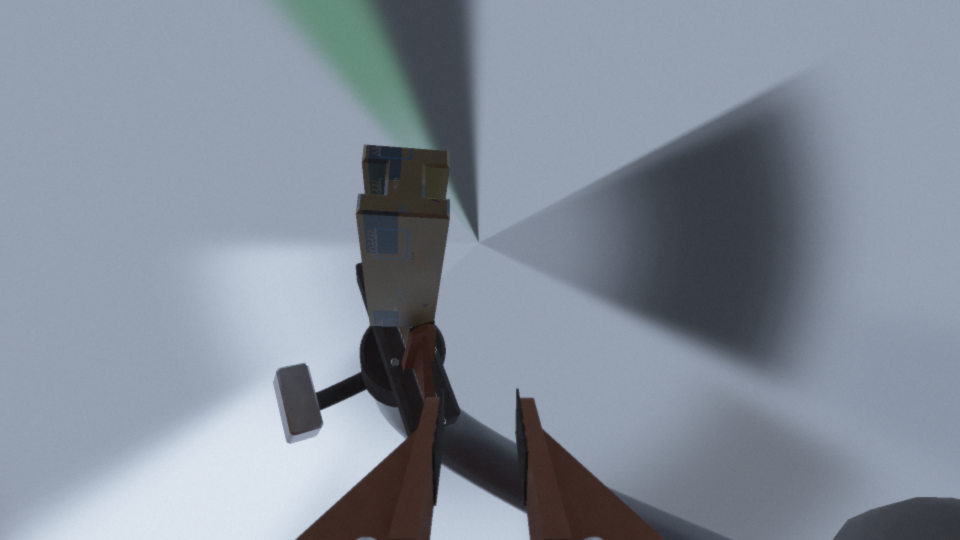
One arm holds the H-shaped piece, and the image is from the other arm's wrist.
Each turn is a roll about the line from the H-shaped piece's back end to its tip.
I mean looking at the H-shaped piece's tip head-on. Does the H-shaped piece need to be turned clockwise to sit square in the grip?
No
